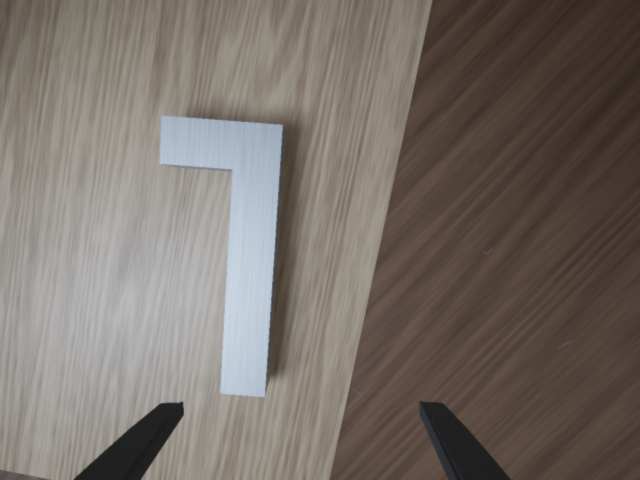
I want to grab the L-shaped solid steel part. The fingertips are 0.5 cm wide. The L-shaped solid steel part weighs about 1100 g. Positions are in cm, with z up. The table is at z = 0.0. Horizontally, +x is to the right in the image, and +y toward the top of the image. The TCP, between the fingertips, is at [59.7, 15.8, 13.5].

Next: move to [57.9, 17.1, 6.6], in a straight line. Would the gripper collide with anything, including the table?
No

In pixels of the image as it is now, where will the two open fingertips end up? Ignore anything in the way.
[197, 308] and [350, 308]

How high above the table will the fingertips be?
6.6 cm

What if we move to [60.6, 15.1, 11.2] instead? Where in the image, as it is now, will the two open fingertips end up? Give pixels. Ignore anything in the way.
[229, 394] and [428, 393]
